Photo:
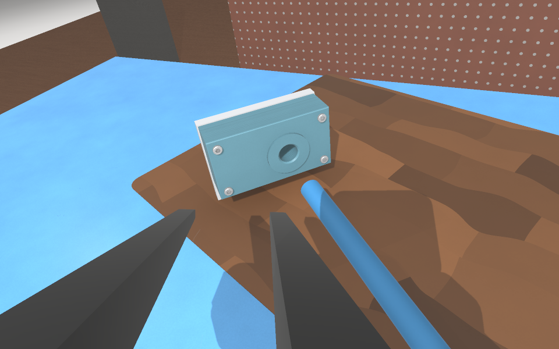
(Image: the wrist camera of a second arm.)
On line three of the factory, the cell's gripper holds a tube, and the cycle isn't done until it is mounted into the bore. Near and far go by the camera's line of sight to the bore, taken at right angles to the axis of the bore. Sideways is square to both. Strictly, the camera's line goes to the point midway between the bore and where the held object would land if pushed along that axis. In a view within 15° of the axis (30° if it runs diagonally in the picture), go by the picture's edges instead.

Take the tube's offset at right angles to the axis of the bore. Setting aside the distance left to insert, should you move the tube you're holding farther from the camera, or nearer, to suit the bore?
Nearer
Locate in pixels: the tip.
[310, 188]
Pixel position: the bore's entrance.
[289, 153]
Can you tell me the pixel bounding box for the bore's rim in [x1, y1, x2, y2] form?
[279, 145, 298, 162]
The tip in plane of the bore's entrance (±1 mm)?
No
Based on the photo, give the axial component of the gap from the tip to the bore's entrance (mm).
33.3 mm
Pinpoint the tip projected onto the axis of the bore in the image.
[312, 183]
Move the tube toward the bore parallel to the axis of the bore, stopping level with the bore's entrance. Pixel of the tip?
[287, 158]
